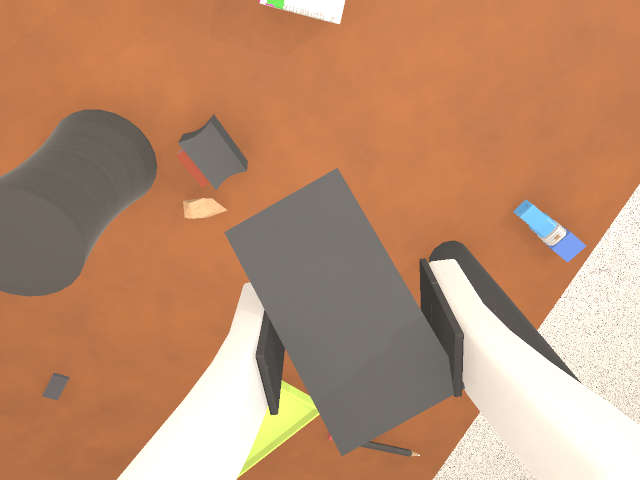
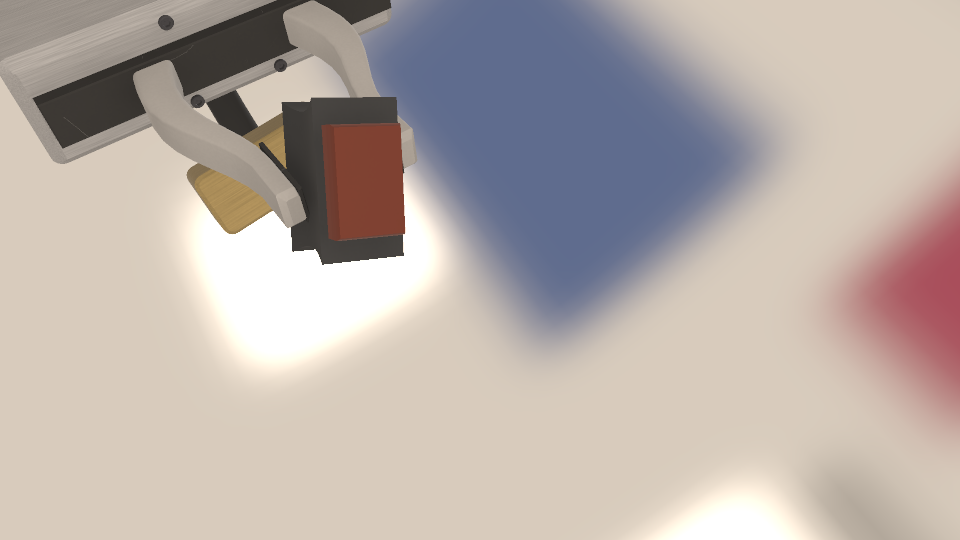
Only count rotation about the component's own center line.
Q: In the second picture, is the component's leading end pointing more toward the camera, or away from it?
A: toward
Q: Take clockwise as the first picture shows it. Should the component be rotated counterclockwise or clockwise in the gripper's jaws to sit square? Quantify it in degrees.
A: clockwise, 23°
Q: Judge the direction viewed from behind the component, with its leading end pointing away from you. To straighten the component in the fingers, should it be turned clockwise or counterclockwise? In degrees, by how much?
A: clockwise, 23°
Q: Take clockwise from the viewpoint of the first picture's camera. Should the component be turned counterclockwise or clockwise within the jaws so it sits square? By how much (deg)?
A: clockwise, 23°
